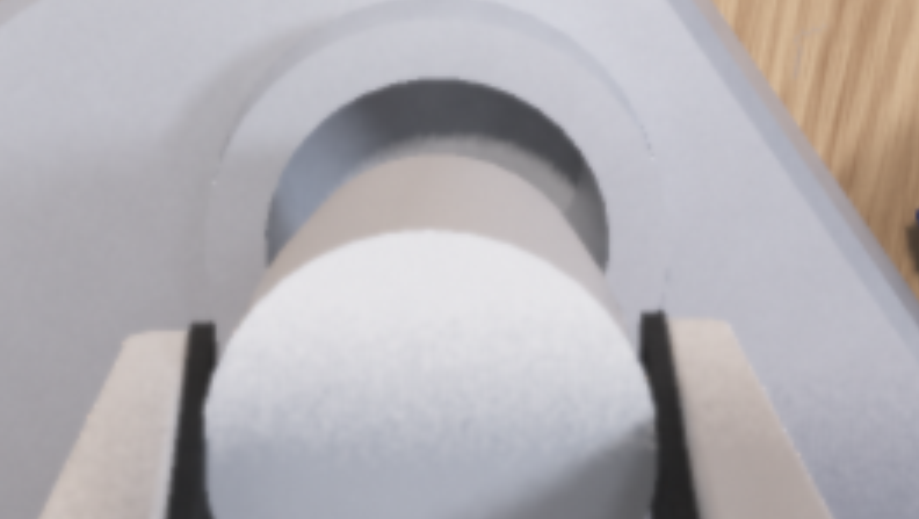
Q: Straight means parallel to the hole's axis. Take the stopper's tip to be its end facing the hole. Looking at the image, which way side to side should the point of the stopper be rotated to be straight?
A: Left

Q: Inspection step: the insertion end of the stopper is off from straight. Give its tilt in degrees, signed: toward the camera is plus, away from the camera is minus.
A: -2°
